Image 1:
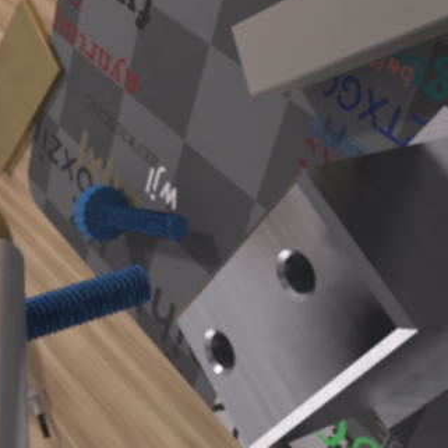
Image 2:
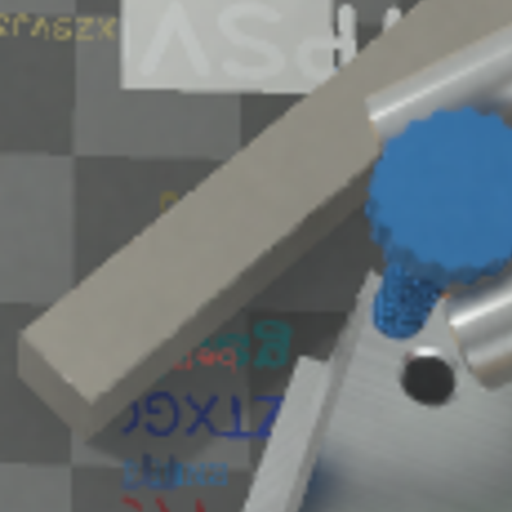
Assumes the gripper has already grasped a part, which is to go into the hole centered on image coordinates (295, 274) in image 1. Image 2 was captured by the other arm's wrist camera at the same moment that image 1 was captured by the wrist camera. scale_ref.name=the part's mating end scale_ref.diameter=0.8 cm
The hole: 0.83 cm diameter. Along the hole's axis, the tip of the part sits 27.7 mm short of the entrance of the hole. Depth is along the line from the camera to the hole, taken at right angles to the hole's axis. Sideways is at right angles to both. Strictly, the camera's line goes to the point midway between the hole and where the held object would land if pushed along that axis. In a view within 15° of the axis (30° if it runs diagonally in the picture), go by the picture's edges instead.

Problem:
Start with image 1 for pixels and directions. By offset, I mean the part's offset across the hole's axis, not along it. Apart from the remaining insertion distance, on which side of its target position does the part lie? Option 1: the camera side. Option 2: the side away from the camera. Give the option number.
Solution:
2
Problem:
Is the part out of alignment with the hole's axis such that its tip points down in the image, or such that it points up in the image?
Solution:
Up
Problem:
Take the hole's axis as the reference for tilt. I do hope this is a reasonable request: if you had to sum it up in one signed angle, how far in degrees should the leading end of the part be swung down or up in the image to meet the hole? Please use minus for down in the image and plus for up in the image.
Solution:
-2°
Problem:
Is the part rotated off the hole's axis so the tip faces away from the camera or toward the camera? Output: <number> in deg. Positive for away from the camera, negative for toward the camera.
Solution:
-11
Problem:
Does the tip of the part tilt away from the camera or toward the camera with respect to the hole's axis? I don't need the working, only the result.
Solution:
Toward
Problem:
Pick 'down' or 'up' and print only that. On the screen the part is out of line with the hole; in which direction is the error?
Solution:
up
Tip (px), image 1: (142, 283)
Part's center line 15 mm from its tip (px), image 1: (72, 305)
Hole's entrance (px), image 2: (431, 376)
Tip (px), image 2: (398, 313)
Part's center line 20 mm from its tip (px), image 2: (423, 263)
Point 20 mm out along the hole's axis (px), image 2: (468, 315)
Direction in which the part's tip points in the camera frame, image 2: [0.09, 0.16, 0.98]
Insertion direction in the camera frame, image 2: [-0.01, 0.33, 0.95]
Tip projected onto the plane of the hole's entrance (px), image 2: (355, 398)
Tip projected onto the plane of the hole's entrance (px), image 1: (249, 254)
